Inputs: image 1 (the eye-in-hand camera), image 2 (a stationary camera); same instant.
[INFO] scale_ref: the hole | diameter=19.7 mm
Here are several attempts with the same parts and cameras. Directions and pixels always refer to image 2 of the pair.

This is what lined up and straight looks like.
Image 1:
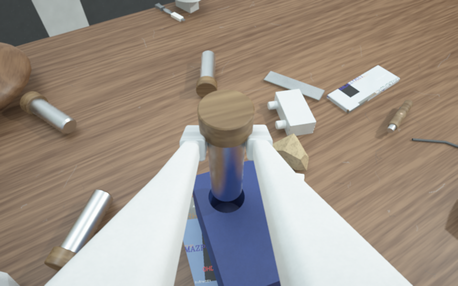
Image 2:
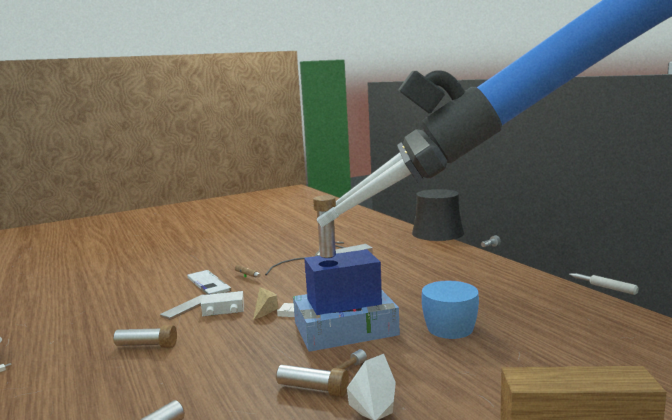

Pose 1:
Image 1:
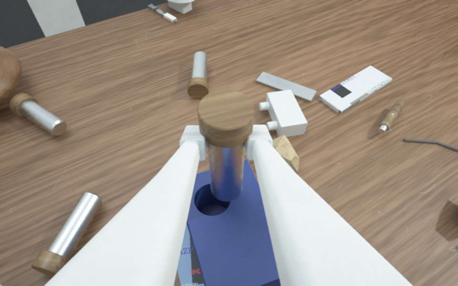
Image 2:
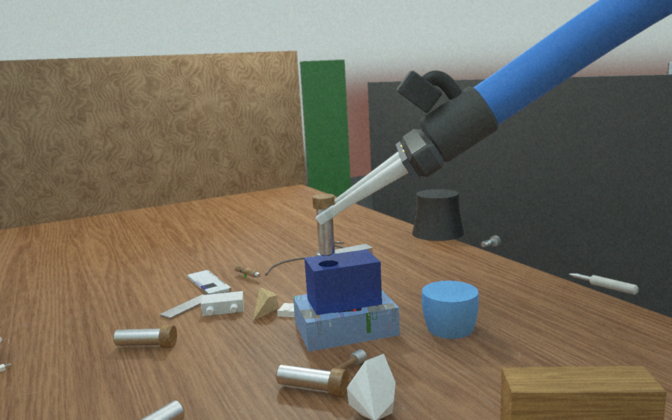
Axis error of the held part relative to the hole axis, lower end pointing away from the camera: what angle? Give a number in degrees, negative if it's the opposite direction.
0
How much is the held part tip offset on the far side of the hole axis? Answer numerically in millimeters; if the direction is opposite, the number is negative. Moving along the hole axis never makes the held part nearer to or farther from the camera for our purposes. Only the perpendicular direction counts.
7.8
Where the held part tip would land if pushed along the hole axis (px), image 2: [327, 261]
